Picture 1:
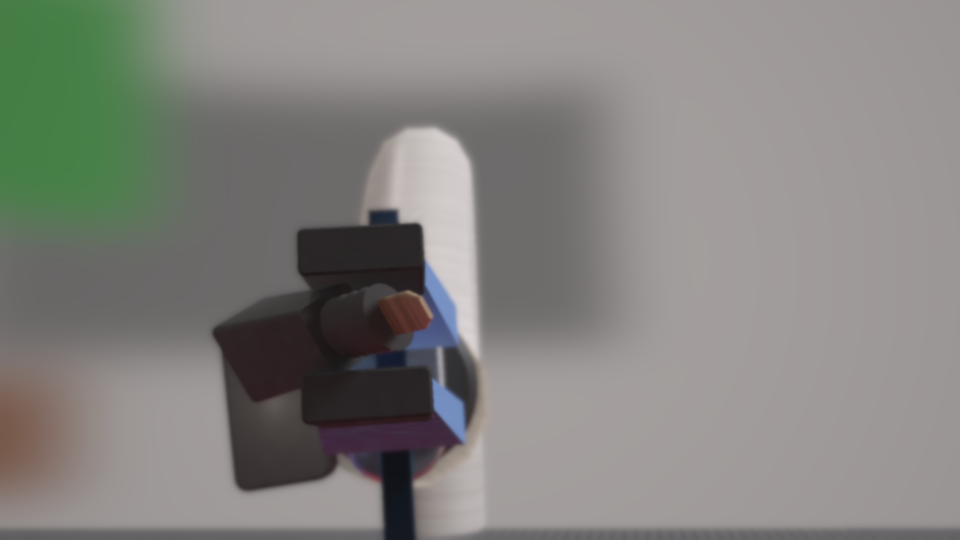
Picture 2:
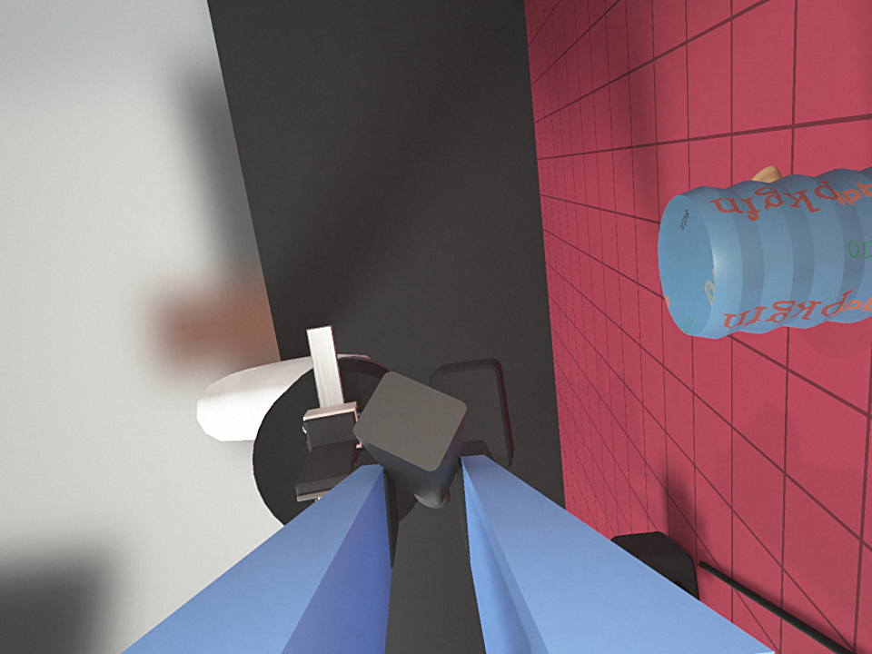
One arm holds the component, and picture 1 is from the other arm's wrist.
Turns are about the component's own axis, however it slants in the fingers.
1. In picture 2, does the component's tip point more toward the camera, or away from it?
Away
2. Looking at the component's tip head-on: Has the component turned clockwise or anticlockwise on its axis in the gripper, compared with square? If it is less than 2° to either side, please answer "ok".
Anticlockwise
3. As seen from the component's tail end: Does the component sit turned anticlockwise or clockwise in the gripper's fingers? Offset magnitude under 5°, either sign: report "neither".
Clockwise
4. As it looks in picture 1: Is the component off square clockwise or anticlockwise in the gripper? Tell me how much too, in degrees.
31° anticlockwise
